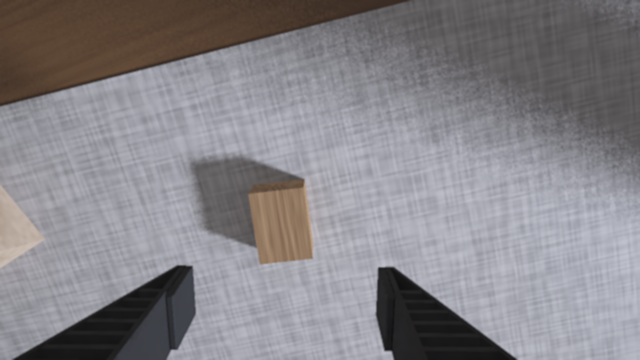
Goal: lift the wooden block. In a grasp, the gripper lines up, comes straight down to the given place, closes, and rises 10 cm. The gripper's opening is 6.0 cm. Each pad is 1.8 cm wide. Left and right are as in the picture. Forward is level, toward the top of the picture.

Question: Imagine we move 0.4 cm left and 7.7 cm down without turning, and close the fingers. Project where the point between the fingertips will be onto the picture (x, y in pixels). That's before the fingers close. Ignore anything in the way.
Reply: [289, 214]

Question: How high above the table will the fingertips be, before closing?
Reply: 0.7 cm

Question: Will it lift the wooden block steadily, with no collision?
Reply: Yes.

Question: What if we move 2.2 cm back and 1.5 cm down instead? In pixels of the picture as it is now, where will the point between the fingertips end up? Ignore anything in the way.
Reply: [289, 322]

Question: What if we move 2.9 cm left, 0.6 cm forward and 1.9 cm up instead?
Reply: [178, 303]
